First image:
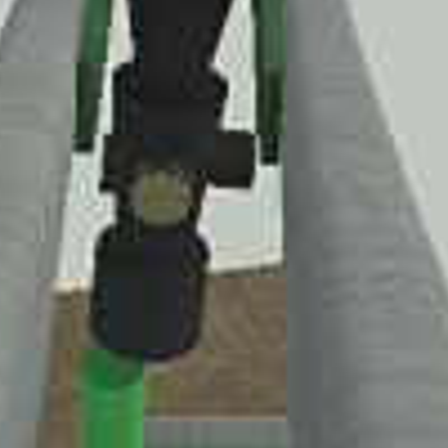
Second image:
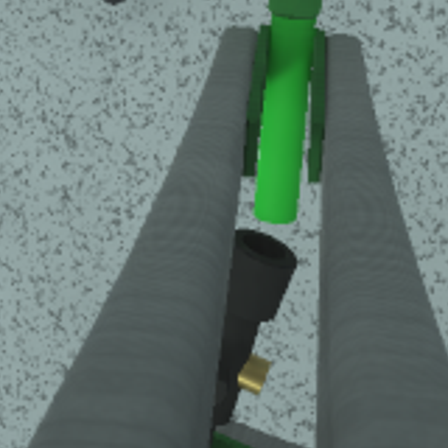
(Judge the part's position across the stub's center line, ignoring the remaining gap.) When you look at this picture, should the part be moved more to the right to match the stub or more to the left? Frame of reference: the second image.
right
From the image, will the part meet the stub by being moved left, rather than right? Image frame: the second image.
No
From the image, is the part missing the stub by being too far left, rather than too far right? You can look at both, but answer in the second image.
Yes
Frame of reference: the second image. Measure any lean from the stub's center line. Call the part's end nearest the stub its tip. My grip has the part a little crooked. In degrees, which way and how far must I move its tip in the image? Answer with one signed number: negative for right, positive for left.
17°
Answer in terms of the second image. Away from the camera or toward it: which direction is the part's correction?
Away from the camera.
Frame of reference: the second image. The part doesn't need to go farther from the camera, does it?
Yes, it does.
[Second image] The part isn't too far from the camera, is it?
No, it isn't.
